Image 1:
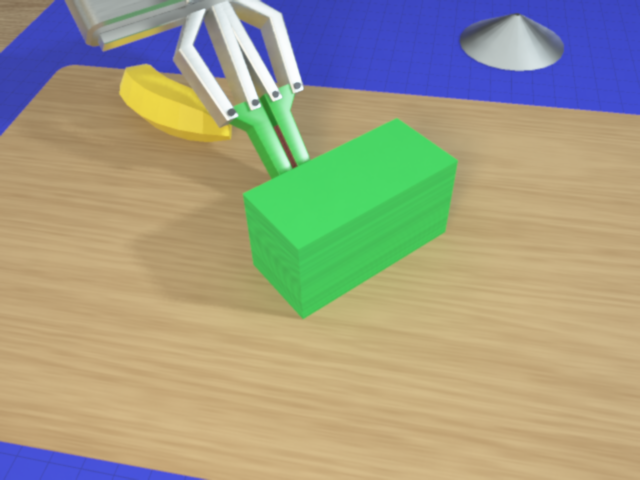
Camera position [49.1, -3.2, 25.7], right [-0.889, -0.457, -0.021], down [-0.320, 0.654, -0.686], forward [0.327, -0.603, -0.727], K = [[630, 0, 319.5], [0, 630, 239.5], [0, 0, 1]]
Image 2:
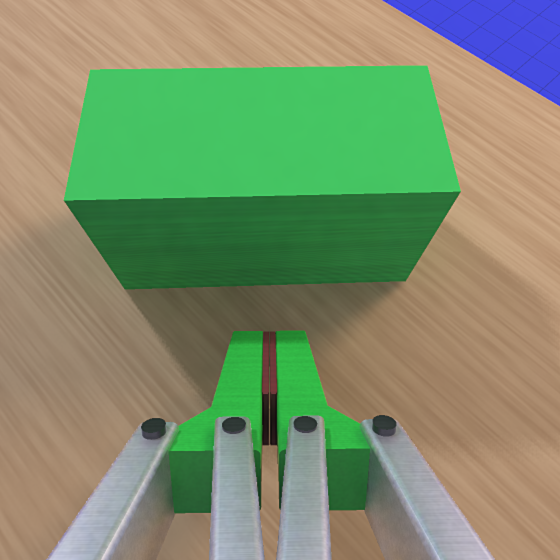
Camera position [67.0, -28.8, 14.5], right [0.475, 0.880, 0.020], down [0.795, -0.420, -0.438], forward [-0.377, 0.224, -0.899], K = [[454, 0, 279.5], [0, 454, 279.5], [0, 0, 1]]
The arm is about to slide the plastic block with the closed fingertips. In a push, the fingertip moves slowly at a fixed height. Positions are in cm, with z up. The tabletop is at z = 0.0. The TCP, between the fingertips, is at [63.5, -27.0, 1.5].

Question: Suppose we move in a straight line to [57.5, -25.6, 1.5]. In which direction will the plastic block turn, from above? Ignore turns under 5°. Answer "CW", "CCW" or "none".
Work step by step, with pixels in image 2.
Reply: The push goes from [269, 353] to [225, 188].
In image 2, it goes mostly up.
The center of mass is at [264, 186]. Projected to the push's height, it's at [264, 206].
The push's line passes left of the center of mass.
Pushing up, left of the center of mass, turns it clockwise.
Answer: CW

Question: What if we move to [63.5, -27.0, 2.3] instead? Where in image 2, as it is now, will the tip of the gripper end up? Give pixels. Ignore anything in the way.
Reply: [269, 344]

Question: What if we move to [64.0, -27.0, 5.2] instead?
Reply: [277, 319]
